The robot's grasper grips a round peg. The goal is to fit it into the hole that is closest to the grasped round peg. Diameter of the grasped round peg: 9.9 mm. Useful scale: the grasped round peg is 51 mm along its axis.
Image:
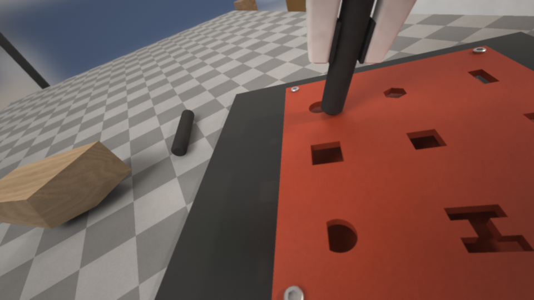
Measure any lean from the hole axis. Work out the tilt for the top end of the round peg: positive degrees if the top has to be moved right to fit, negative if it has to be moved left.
-16°
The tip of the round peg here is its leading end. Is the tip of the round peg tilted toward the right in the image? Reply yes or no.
no
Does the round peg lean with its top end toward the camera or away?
toward
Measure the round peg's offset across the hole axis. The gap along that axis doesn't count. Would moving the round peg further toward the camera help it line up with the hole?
No
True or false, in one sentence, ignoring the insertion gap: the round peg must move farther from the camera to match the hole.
True, it must move farther from the camera.
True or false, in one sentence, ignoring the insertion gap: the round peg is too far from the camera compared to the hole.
False, it is not too far from the camera.
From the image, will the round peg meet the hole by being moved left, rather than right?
Yes
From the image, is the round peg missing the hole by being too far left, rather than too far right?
No
